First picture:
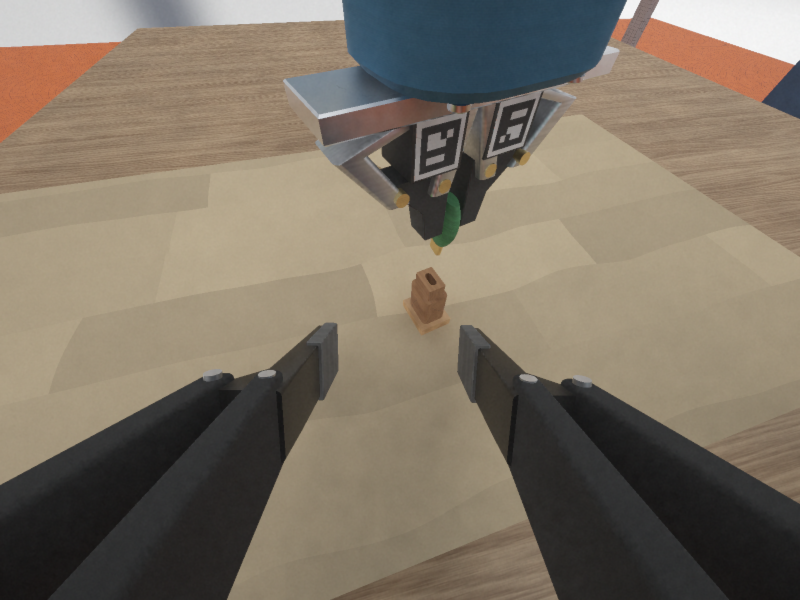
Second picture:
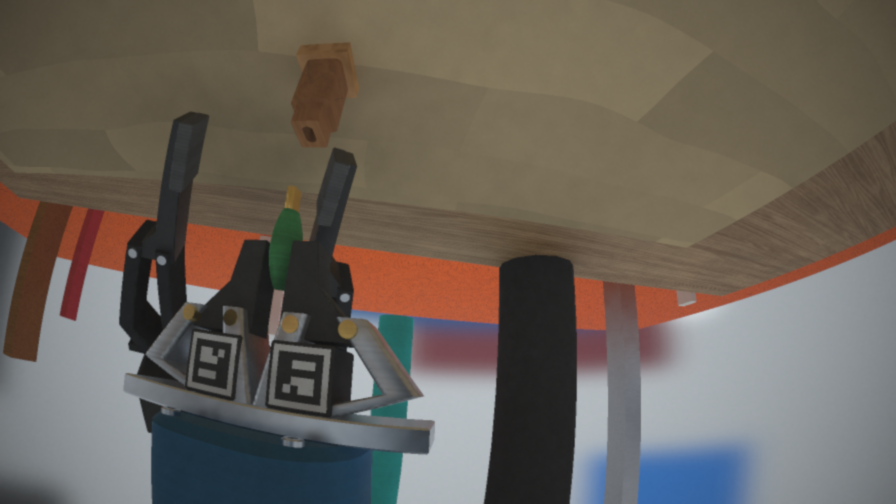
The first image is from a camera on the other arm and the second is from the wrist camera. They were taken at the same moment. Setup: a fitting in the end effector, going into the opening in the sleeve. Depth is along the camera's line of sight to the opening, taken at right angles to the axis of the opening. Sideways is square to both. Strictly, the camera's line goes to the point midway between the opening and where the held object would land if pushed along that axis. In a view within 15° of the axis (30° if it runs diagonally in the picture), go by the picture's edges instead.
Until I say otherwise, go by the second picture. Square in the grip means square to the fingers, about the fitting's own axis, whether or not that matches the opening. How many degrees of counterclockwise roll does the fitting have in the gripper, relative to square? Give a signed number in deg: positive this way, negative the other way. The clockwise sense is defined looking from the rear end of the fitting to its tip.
-3

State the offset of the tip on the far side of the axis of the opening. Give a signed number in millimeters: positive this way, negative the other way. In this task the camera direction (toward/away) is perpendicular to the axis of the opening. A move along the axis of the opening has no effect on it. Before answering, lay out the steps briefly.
The second picture: tip at [294, 189], opening at [309, 134]
The first picture: tip at [434, 249], opening at [430, 279]
Let g be the gap along the axis, d the offset away from the second picture's camera, and s the offset to the right in the second picture
s ≈ 0.0 mm
In the second picture it looks 16.9 mm out along the axis: 0.82 g + 0.58 d = 16.9
In the first picture it looks 13.5 mm out along the axis: 0.65 g - 0.75 d + 0.15 s = 13.5
Solving: g = 20.7 mm, d = -0.1 mm
So: -0.1

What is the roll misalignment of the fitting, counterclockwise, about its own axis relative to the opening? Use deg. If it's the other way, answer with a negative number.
0

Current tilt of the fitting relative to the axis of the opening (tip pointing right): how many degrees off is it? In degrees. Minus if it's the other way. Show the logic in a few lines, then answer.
Tip at [294, 189]
30 mm back along its center line: [282, 290]
If it were straight, that would be at [275, 286]
The difference has a component of 8.0 px right
At about 3.49 px/mm, that's 8.0 / 3.49 = 2.3 mm
Its rear end leans asin(2.3 / 30) = 4° that way, so its tip points left
So: -4

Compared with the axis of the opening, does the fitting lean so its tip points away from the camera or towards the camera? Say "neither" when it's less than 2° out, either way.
Towards

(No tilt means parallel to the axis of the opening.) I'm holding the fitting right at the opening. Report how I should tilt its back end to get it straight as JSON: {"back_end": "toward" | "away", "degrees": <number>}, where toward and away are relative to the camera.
{"back_end": "toward", "degrees": 9}
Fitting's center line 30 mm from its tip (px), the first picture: [451, 199]
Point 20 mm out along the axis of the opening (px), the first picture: [434, 250]
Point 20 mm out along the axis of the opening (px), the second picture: [295, 187]
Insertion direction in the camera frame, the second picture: [0.04, -0.94, 0.35]
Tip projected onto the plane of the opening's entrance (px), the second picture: [309, 134]
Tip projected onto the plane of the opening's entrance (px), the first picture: [430, 279]

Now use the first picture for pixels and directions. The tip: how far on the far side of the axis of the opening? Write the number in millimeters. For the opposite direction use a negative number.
0.0
